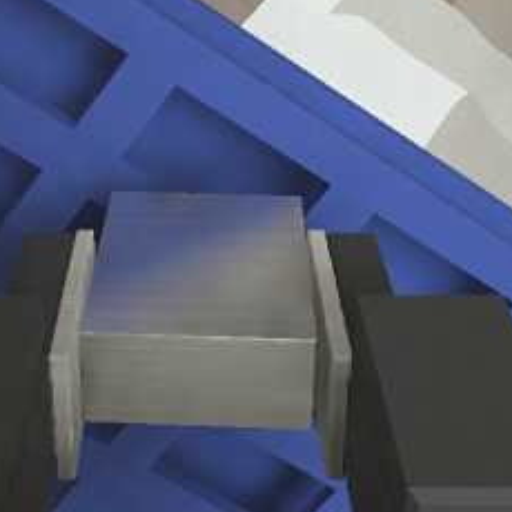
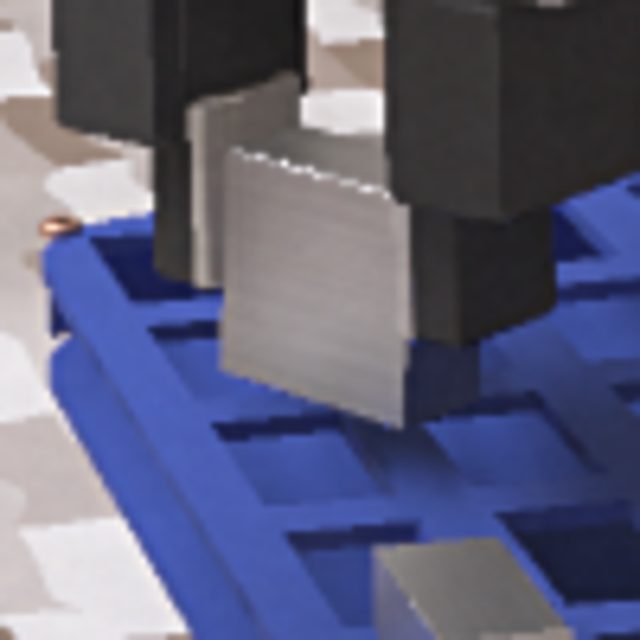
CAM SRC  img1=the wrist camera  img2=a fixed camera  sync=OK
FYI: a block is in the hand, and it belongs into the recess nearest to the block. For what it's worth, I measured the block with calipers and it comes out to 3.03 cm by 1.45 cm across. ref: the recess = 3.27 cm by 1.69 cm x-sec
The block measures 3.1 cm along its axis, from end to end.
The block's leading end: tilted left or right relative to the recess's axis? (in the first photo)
Right
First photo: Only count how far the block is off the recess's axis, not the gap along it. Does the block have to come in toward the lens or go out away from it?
in
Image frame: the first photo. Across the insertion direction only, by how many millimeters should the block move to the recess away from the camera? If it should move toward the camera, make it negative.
-5 mm
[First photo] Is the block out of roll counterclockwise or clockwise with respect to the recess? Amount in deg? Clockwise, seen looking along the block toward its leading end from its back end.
Counterclockwise, 35°
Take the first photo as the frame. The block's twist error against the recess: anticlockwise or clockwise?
The twist error is anticlockwise.
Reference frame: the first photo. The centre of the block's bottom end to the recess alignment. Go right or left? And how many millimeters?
Right, 4 mm
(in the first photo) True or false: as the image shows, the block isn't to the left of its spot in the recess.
False
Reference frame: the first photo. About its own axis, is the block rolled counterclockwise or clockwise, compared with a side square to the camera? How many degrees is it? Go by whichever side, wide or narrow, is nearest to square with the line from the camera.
Counterclockwise, 3°
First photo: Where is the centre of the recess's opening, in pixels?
(226, 171)
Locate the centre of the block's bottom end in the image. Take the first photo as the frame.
(206, 231)
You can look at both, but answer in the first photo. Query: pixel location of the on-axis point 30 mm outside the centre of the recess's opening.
(232, 290)
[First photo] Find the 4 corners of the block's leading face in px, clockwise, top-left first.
(112, 190), (300, 195), (297, 270), (115, 265)
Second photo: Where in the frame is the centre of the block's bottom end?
(348, 387)
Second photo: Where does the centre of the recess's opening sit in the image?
(301, 457)
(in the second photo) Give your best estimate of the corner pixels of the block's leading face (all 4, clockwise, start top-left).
(221, 372), (296, 345), (479, 402), (403, 430)
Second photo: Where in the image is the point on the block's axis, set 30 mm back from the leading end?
(354, 167)
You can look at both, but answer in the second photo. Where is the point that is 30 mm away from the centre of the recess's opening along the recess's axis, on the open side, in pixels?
(294, 239)
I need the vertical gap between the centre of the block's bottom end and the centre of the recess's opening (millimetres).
9 mm
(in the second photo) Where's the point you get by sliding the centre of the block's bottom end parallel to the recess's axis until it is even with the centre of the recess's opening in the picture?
(350, 452)
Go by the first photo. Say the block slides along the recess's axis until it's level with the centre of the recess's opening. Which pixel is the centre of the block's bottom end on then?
(205, 199)
